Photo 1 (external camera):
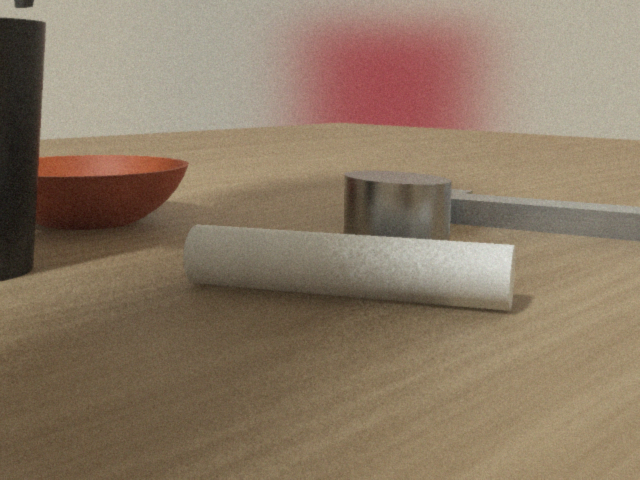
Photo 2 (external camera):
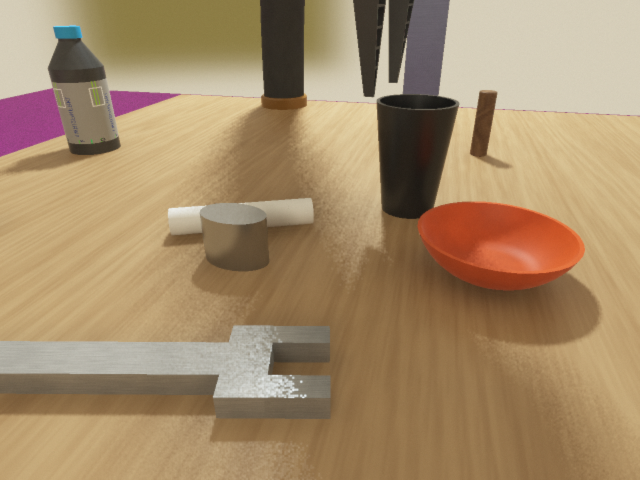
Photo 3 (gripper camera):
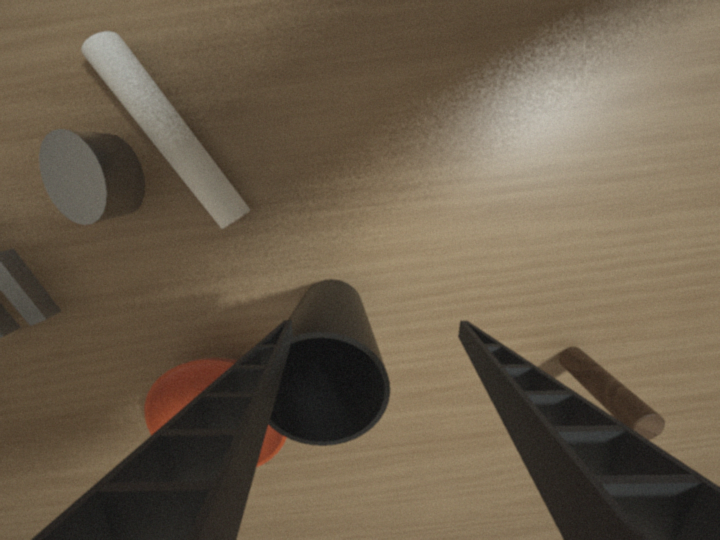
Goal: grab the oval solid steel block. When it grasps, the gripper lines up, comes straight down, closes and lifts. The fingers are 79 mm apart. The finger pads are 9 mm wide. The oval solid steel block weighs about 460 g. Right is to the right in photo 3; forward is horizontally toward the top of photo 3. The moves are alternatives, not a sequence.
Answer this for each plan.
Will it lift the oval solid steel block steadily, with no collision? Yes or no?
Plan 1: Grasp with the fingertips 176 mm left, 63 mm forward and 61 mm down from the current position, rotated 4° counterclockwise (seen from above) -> No
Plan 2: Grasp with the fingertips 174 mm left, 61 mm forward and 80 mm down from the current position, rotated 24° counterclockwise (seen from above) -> Yes
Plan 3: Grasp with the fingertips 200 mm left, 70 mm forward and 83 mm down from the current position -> No
